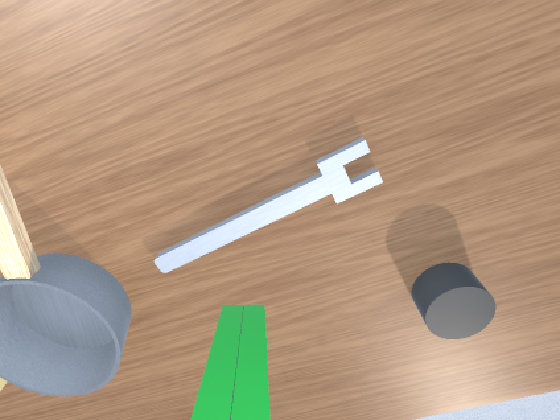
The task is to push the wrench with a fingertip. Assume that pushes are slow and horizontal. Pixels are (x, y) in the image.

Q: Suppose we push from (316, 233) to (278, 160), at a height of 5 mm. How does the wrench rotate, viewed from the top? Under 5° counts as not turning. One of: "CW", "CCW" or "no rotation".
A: CCW
